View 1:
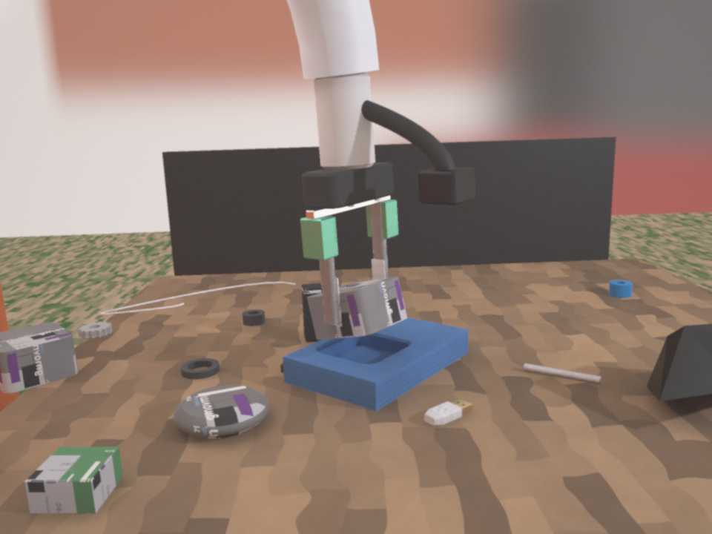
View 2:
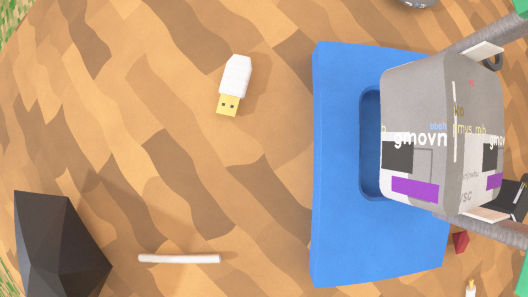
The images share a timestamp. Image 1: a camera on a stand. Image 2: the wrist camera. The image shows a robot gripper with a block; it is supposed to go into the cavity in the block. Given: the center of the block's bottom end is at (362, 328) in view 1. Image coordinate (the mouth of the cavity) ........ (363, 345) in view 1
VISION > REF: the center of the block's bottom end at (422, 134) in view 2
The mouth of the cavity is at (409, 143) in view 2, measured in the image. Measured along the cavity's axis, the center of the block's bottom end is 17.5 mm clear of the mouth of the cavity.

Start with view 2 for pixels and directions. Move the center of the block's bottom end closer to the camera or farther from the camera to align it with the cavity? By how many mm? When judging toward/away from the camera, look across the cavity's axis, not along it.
2.7 mm farther
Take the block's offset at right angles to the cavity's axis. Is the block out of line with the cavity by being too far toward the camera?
Yes
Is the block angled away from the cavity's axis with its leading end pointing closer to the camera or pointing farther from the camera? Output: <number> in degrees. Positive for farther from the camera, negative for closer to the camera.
-15
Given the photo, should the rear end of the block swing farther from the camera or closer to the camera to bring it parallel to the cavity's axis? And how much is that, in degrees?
15 deg closer
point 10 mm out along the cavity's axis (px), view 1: (363, 334)
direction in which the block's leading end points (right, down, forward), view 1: [0.22, 0.97, 0.05]
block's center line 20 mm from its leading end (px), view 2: (454, 134)
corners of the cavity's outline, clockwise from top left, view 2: (361, 87), (444, 95), (443, 191), (360, 199)
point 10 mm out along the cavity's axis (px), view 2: (418, 143)
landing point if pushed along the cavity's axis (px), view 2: (405, 135)
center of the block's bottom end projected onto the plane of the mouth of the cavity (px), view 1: (362, 348)
